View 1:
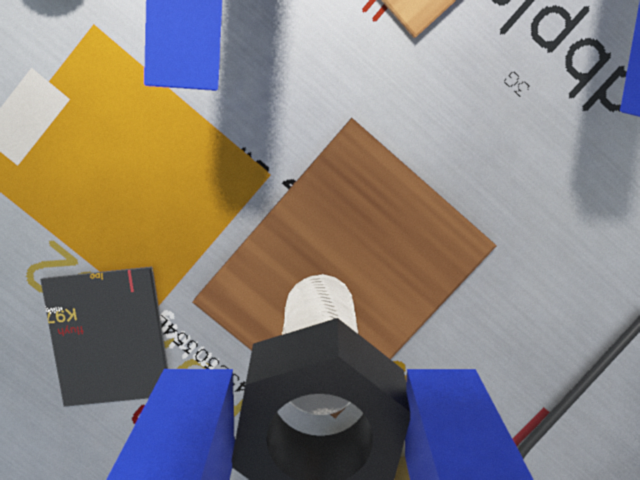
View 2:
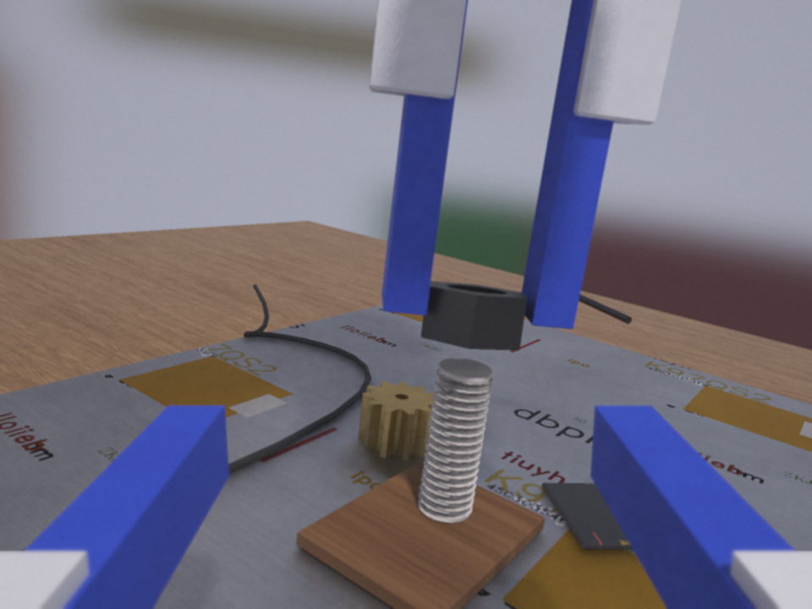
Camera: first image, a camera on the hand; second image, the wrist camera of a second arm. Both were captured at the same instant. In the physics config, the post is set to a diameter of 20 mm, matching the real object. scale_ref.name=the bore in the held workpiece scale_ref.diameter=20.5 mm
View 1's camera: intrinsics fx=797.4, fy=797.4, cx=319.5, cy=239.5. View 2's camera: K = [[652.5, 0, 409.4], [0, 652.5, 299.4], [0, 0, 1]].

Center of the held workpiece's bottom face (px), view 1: (320, 394)
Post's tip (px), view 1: (320, 376)
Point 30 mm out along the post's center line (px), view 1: (320, 435)
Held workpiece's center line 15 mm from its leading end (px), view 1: (319, 434)
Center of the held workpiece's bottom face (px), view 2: (470, 339)
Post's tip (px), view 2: (465, 367)
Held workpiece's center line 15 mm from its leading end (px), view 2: (475, 295)
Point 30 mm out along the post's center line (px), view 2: (478, 282)
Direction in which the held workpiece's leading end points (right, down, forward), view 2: [-0.12, 0.99, 0.12]
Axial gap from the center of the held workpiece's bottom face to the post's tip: 10 mm
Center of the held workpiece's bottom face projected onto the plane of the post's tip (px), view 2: (465, 367)
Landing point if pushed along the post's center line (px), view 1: (320, 376)

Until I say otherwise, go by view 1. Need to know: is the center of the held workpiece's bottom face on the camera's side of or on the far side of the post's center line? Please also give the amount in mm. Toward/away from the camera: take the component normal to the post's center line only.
0 mm

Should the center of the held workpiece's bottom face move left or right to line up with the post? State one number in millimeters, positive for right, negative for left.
0

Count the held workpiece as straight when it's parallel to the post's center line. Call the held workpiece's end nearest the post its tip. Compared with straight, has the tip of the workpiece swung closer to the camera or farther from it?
closer

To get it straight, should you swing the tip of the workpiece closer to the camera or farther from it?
farther

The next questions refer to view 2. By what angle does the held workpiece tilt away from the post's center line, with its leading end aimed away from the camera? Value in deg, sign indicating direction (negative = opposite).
-8

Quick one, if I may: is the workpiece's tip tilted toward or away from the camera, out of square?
Toward

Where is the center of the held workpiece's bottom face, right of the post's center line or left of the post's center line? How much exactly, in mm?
0 mm

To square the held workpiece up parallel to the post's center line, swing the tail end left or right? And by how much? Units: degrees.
Right, 1°

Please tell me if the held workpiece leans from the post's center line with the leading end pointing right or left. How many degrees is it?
Right, 1°
